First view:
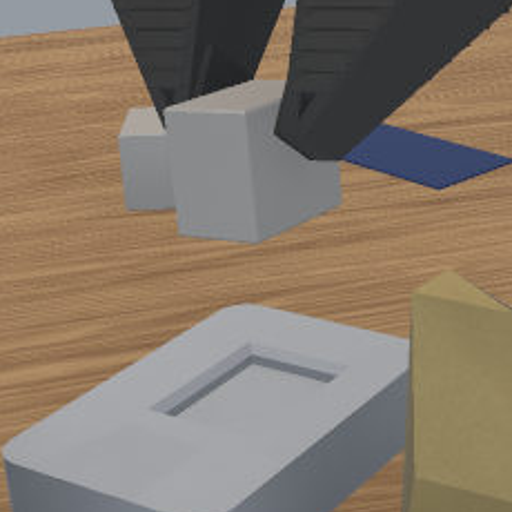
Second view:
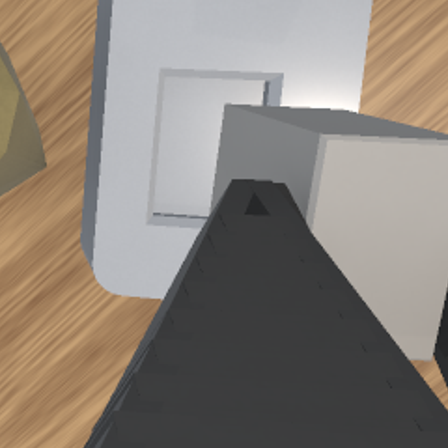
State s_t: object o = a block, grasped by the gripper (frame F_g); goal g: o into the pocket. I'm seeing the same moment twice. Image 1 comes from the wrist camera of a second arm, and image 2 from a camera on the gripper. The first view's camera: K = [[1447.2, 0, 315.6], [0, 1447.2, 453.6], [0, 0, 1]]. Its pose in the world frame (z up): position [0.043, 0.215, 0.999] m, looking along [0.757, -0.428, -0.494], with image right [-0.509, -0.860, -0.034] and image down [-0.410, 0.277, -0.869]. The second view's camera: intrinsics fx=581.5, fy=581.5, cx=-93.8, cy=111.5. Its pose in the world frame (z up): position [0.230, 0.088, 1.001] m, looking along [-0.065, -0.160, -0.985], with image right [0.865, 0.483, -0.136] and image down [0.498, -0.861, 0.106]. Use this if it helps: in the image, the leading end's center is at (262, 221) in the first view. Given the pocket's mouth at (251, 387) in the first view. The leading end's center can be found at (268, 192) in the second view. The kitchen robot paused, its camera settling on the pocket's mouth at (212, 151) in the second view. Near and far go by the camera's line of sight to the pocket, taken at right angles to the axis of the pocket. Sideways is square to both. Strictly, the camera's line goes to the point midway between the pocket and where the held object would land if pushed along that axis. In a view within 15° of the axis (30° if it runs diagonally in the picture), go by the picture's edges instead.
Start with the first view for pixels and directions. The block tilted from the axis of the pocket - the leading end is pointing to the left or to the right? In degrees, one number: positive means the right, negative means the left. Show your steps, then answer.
Leading end at (262, 221)
20 mm back along its center line: (252, 118)
If it were straight, that would be at (256, 121)
The difference has a component of 4.5 px to the left
At about 5.26 px/mm, that's 4.5 / 5.26 = 0.9 mm
Its rear end leans asin(0.9 / 20) = 3° that way, so its leading end points to the right
Answer: 3

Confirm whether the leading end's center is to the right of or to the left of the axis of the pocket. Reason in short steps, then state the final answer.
Leading end at (262, 221), pocket at (251, 387)
Gap along the axis ≈ 37.4 mm
Pushed straight in, it lands at (271, 391)
Its miss has a component of 20.3 px to the right
Scale that way ≈ 4.77 px/mm
Offset = 20.3 / 4.77 = 4.3 mm
Answer: right

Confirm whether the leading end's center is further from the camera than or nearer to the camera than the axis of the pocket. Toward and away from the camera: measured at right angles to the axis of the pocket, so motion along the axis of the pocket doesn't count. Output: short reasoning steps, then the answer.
The first view: leading end at (262, 221), pocket at (251, 387)
The second view: leading end at (268, 192), pocket at (212, 151)
Let g be the gap along the axis, d the offset away from the first view's camera, and s the offset to the right in the first view
s ≈ 4.3 mm
In the first view it looks 32.4 mm out along the axis: 0.89 g + 0.45 d = 32.4
In the second view it looks 10.2 mm out along the axis: 0.38 g + 0.78 d - 0.49 s = 10.2
Solving: g = 37.7 mm, d = -2.6 mm
Answer: nearer

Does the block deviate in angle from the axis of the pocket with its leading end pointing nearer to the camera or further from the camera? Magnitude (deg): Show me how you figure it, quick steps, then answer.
Leading end at (262, 221)
20 mm back along its center line: (252, 118)
If it were straight, that would be at (256, 121)
The difference has a component of 3.2 px further from the camera
At about 1.53 px/mm, that's 3.2 / 1.53 = 2.1 mm
Its rear end leans asin(2.1 / 20) = 6° that way, so its leading end points nearer to the camera
Answer: nearer, 6°
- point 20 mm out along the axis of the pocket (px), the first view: (245, 299)
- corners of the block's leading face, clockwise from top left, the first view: (183, 236), (266, 200), (338, 206), (257, 244)
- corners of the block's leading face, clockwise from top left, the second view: (226, 106), (336, 112), (308, 274), (203, 268)
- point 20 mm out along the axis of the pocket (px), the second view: (252, 168)
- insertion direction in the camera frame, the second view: [0.14, -0.11, 0.99]
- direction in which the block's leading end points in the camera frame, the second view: [0.04, -0.17, 0.98]
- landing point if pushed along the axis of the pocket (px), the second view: (190, 152)

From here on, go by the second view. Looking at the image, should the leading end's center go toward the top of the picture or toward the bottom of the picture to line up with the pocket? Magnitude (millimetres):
up, 2.5 mm

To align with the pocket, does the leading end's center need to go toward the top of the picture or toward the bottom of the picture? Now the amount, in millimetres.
up, 2.5 mm

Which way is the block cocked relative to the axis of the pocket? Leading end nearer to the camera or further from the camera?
nearer
